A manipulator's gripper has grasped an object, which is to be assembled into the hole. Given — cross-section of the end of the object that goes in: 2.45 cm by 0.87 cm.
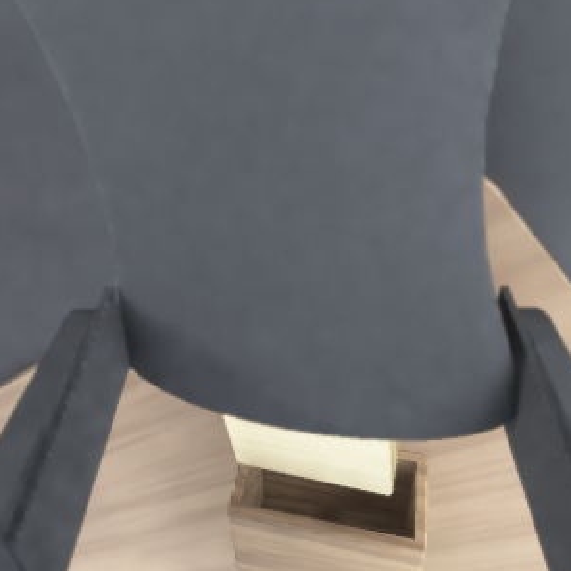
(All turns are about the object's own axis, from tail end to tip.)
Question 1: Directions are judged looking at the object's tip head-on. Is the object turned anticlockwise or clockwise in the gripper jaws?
Anticlockwise

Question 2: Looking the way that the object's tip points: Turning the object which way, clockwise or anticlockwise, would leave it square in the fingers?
Anticlockwise
